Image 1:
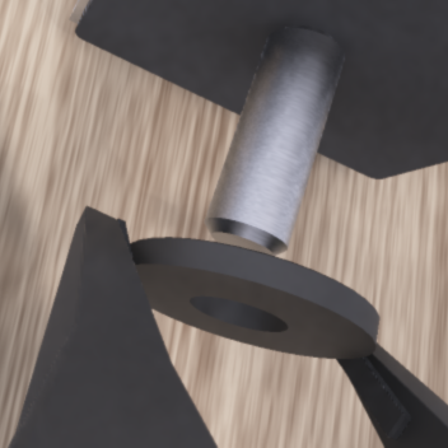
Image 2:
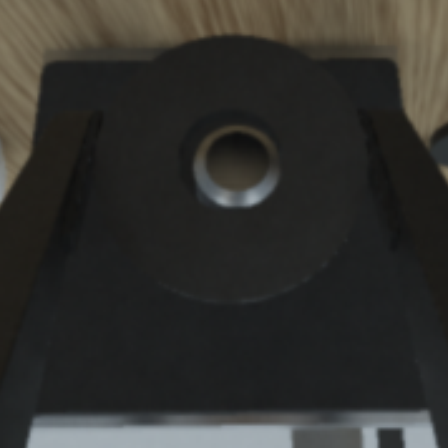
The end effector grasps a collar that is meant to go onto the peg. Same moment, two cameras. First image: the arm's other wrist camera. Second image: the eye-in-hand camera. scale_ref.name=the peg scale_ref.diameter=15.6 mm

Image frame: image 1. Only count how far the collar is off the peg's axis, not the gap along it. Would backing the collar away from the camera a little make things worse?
No

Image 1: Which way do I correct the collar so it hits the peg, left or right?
left

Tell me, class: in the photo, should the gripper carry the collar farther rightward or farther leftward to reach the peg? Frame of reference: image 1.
It should carry it farther leftward.

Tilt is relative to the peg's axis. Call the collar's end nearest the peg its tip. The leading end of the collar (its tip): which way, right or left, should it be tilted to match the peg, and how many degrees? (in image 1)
Right, 4°

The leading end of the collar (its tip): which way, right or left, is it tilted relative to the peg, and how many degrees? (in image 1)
Left, 4°

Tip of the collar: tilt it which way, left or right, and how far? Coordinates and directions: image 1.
4° to the right

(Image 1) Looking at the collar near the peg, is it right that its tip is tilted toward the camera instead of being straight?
No
